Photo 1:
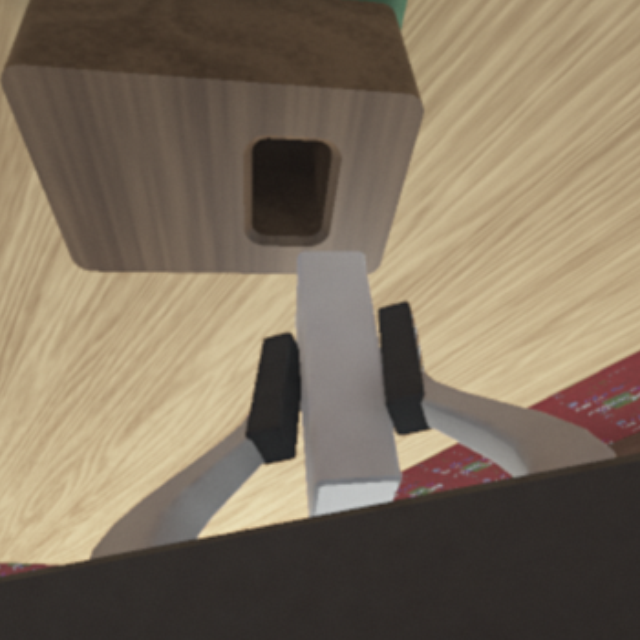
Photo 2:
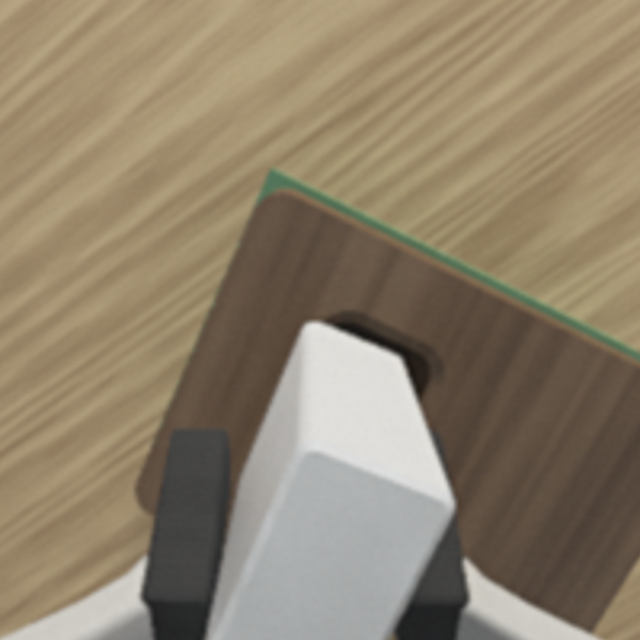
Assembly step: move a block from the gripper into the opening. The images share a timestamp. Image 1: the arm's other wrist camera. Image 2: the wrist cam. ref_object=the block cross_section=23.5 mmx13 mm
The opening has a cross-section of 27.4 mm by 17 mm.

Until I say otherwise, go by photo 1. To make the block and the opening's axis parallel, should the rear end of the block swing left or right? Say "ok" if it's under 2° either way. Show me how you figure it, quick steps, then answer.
Tip at (327, 289)
30 mm back along its center line: (341, 416)
If it were straight, that would be at (342, 419)
The difference has a component of 0.9 px left
At about 5.56 px/mm, that's 0.9 / 5.56 = 0.2 mm
Its rear end leans asin(0.2 / 30) = 0° that way
Final answer: ok

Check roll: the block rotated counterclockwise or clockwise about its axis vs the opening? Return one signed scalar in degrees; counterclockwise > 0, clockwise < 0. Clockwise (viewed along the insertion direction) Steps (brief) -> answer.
Across its tip, its midline runs from (299, 290) to (355, 289)
Matched to the opening, that would run from (299, 289) to (354, 290)
So it's rolled about 2° counterclockwise
Final answer: 2

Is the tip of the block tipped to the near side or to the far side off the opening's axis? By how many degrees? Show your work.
If it were straight, the block would be seen about 51° from end-on
It's seen about 49° from end-on
Its rear end leans 51 - 49 = 2° to the near side, so its tip points to the far side
Final answer: far side, 2°

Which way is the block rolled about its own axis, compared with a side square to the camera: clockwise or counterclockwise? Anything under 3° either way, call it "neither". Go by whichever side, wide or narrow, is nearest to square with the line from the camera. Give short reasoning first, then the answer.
Across its tip, its midline runs from (299, 290) to (355, 289)
Square to the camera, that would run from (299, 292) to (355, 286)
So it's rolled about 8° clockwise
Final answer: clockwise

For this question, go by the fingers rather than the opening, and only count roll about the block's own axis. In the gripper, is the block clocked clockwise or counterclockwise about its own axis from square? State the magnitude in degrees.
clockwise, 22°

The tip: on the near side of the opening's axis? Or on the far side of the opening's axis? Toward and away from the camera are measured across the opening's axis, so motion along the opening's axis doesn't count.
far side

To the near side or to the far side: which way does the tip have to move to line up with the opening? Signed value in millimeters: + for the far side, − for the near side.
-4.3
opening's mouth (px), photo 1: (290, 197)
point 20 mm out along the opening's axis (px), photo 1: (295, 264)
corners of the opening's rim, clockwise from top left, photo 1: (251, 142), (335, 146), (321, 242), (251, 240)
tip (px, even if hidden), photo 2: (319, 425)
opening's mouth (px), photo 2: (348, 423)
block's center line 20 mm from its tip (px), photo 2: (320, 480)
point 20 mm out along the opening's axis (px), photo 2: (354, 461)
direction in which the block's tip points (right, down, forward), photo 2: [-0.01, -0.37, 0.93]
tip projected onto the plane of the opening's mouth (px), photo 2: (317, 384)
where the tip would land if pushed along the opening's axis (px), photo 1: (318, 209)
